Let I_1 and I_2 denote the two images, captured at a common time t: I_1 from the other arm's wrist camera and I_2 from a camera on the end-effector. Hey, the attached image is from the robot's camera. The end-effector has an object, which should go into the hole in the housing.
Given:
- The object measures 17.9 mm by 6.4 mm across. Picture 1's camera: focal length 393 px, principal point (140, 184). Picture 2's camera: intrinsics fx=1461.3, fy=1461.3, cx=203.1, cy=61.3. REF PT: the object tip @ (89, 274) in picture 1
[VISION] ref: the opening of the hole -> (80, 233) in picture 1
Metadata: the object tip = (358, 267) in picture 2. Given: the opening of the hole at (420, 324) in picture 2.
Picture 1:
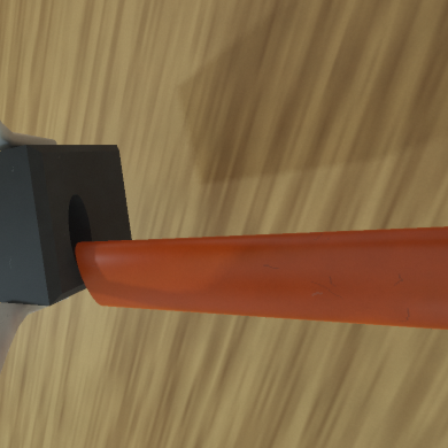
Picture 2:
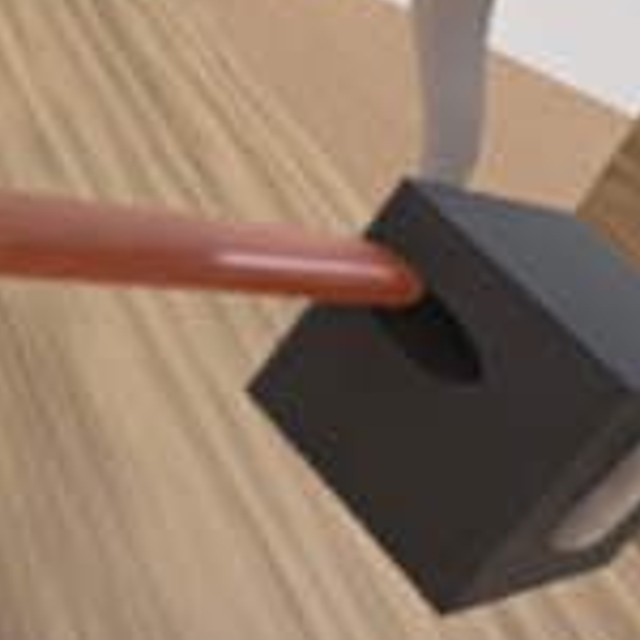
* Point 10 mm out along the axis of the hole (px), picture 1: (114, 231)
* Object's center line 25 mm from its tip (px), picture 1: (184, 276)
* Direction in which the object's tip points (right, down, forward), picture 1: [-0.84, 0.11, 0.53]
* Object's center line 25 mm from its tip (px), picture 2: (236, 255)
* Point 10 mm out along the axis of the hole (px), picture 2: (377, 322)
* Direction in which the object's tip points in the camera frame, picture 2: [0.58, 0.16, 0.80]
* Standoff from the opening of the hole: 0.8 mm
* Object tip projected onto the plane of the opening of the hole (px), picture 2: (361, 267)
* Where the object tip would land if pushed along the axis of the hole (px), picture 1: (87, 274)
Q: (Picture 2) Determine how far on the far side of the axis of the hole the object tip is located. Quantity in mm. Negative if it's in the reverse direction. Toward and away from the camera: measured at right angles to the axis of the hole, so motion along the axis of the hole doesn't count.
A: 7.9
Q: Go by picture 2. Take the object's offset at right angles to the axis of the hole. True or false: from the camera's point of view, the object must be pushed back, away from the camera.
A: False
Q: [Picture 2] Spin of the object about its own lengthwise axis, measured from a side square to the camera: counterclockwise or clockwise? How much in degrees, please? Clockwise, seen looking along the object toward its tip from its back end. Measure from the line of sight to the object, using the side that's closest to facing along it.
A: 13° clockwise
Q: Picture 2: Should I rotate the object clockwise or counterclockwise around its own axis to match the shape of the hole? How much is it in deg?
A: 22° clockwise
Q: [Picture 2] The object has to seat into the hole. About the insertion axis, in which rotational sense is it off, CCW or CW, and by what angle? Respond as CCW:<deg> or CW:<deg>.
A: CCW:22
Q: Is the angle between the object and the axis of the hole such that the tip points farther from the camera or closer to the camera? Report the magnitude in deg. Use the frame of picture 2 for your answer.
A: 0°
